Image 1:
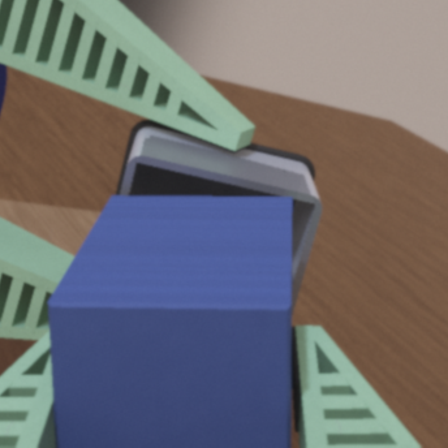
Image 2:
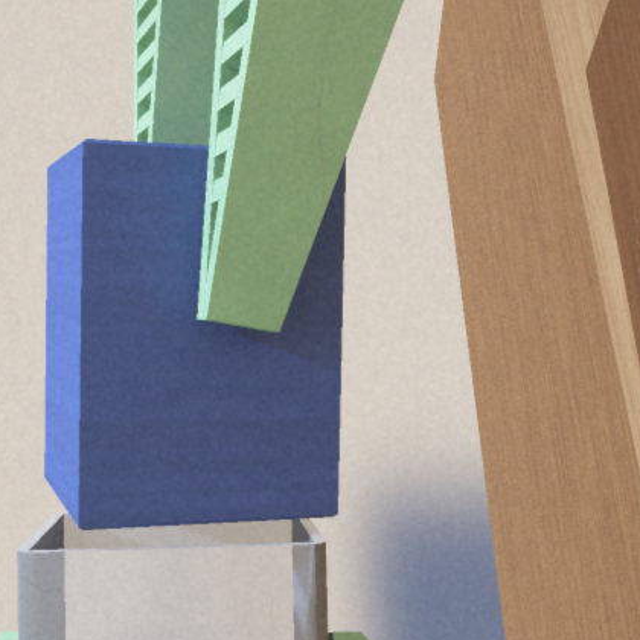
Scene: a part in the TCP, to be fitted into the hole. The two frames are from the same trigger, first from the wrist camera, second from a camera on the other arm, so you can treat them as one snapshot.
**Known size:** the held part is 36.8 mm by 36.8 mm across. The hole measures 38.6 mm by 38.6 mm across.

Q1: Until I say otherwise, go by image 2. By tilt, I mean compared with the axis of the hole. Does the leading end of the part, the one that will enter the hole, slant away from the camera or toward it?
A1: away
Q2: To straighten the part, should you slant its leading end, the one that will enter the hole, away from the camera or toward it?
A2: toward
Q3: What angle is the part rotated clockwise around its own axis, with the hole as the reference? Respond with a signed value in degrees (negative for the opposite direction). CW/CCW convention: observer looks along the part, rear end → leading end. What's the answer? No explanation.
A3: -15
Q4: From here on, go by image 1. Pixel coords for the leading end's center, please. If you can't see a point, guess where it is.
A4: (203, 279)
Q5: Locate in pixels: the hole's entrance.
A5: (204, 268)
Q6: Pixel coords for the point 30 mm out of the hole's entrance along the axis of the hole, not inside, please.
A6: (203, 331)
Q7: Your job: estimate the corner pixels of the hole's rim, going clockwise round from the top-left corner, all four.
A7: (136, 162), (315, 204), (269, 369), (95, 331)
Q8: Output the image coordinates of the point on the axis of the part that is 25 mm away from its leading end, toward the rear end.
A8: (190, 336)
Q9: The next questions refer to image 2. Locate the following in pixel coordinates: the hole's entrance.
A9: (175, 526)
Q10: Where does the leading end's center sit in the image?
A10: (180, 497)
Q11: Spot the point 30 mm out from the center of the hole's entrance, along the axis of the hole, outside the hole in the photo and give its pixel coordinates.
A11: (172, 329)
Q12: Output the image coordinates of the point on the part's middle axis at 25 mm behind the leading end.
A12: (183, 334)
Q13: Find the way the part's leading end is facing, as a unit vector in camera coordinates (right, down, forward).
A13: [-0.02, 1.00, 0.05]
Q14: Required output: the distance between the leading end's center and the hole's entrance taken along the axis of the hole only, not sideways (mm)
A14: 4.3
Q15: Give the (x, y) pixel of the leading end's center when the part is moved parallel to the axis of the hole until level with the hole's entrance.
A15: (181, 526)
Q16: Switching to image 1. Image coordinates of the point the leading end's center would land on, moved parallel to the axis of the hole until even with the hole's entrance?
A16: (203, 272)
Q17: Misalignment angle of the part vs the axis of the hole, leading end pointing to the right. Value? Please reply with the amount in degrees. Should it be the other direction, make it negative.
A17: 5
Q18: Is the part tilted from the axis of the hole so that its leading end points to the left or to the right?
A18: right
